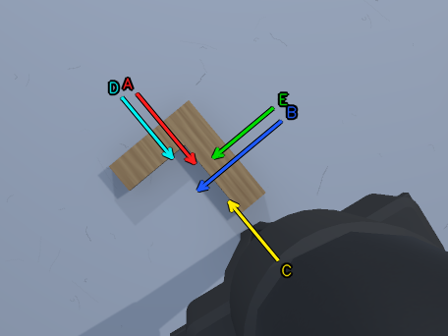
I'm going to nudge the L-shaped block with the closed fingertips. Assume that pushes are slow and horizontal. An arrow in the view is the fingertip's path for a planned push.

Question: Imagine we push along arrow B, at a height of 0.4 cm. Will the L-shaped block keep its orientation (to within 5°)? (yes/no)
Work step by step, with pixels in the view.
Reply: The push goes from (280, 121) to (198, 189).
In the view, it goes mostly left.
The center of mass is at (189, 156).
The push's line passes below the center of mass.
Pushing left, below the center of mass, turns it clockwise.
Answer: no
